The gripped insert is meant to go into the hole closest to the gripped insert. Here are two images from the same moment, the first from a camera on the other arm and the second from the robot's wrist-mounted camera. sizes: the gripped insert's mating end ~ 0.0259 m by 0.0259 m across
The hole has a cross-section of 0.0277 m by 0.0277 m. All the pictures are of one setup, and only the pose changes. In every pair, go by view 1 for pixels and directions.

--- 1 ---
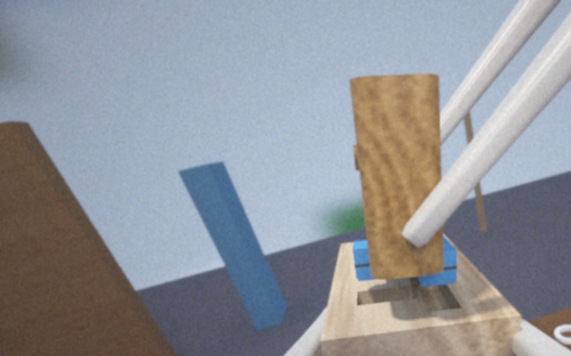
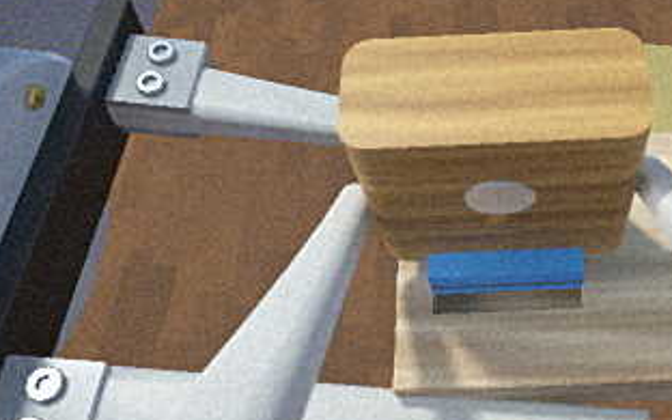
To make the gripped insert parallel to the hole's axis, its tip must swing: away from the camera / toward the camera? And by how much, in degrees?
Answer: 0 deg

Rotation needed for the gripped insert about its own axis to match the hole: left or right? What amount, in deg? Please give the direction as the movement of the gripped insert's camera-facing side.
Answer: 0 deg

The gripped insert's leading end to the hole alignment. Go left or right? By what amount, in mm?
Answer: Right, 0.1 mm

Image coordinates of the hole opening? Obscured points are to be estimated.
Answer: [403, 292]

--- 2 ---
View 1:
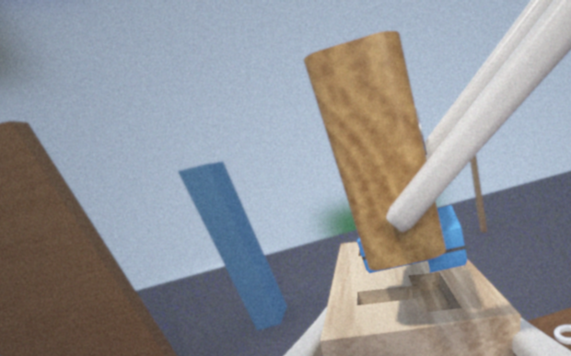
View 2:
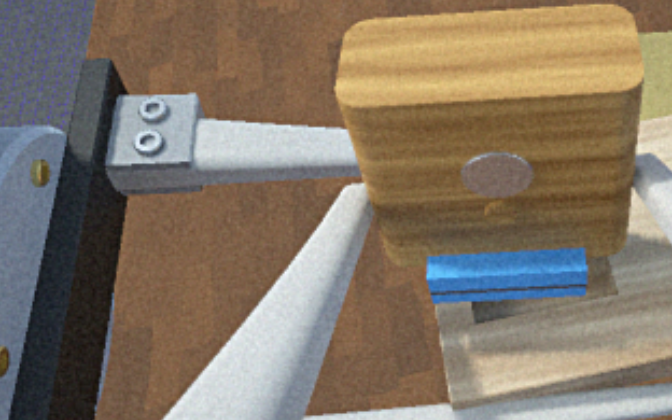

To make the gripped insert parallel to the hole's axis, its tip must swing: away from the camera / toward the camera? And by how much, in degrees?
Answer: Toward, 1 deg

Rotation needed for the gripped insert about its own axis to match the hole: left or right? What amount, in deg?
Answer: Right, 9 deg

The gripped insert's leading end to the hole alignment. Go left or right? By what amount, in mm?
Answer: Left, 3.8 mm

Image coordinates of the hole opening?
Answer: [403, 292]

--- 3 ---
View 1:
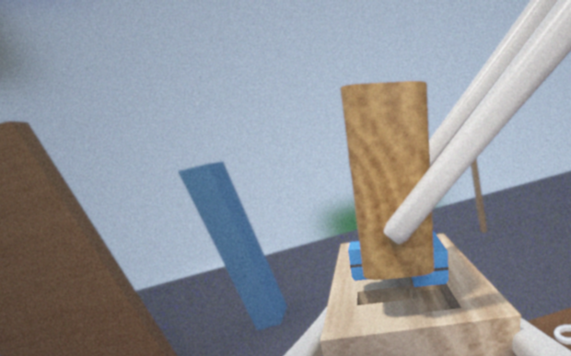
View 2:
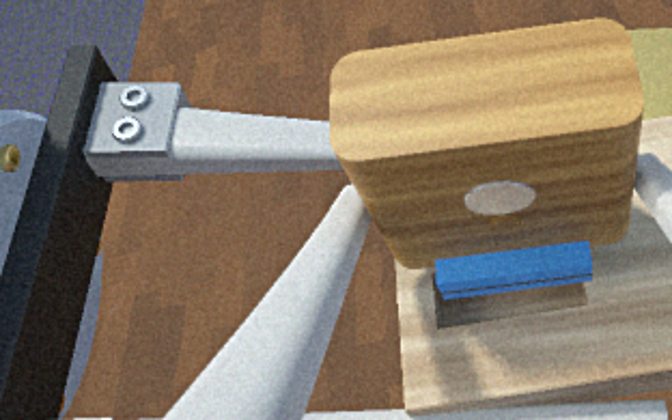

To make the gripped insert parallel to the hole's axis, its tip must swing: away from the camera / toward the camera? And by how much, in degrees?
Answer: 0 deg

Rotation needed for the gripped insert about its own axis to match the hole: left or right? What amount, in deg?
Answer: Right, 2 deg

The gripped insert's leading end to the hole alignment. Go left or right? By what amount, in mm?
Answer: Right, 1.6 mm

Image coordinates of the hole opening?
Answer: [403, 292]

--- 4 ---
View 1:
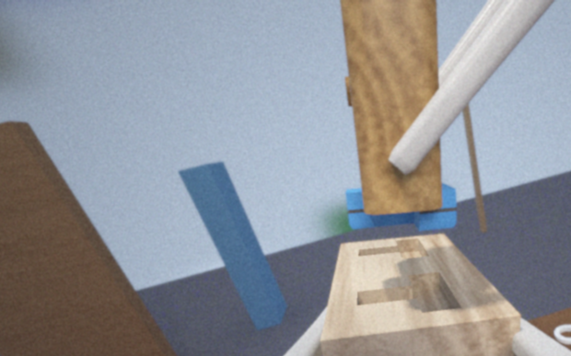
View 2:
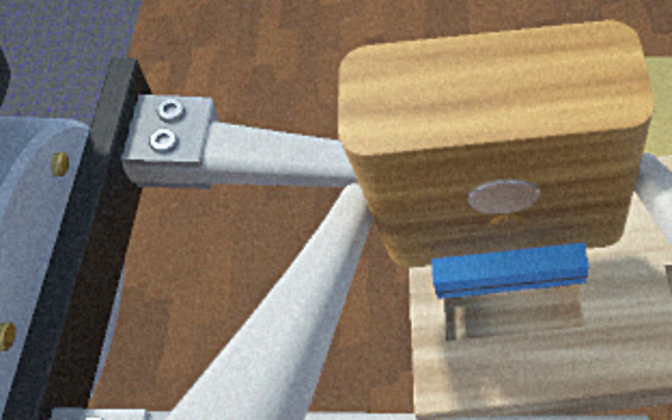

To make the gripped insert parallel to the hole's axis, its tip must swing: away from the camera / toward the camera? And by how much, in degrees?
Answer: 0 deg

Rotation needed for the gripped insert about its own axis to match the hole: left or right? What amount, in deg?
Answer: 0 deg

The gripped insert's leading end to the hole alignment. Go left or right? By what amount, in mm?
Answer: 0.0 mm

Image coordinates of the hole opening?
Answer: [403, 292]

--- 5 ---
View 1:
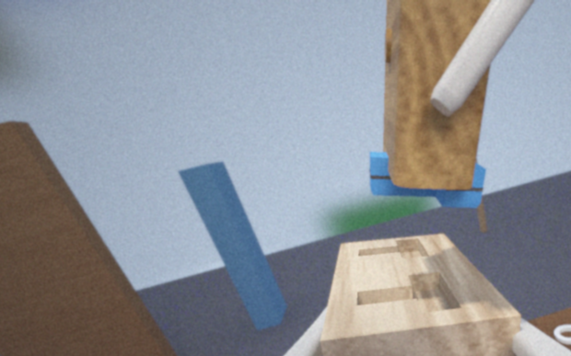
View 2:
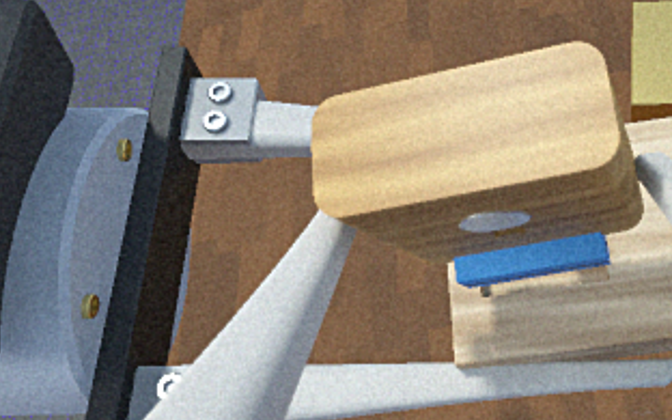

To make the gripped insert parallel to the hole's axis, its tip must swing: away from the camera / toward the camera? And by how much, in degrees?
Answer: Toward, 7 deg

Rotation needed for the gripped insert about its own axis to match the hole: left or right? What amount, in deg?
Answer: 0 deg

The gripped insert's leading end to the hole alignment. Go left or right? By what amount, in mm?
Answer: Left, 6.0 mm

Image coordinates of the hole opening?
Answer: [403, 292]
